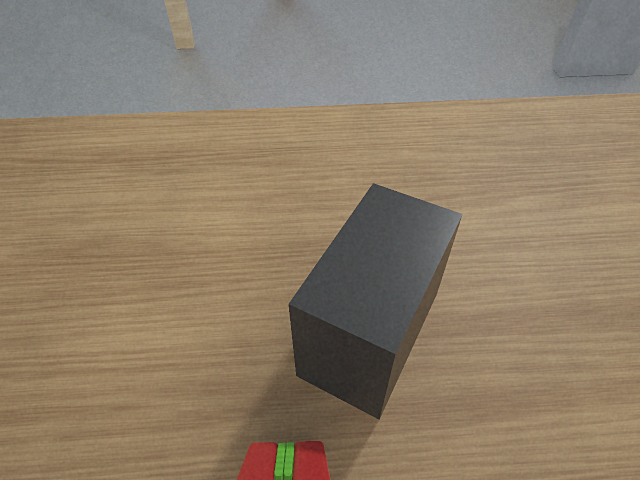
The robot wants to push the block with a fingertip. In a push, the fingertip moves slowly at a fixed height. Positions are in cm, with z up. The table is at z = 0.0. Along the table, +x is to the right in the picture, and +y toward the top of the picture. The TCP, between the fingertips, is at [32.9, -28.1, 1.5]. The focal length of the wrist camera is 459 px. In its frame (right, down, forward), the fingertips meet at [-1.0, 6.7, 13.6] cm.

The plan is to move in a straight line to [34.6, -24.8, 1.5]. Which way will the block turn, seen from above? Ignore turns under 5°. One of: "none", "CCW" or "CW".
none
